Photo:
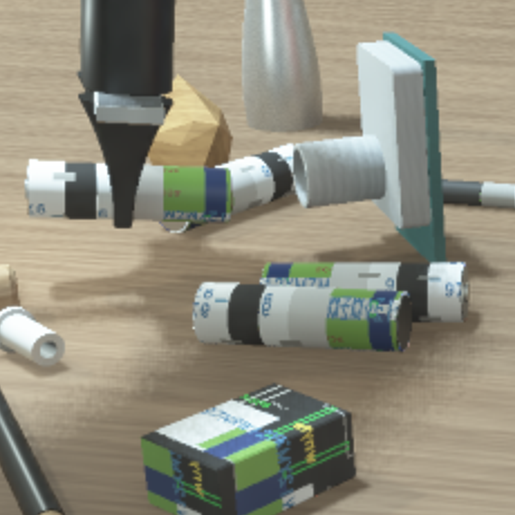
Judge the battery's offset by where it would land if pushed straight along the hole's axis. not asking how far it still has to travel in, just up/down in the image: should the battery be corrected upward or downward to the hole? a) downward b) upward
b

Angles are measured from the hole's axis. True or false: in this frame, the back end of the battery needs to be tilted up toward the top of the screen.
False

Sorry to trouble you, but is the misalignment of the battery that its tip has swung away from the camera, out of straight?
No
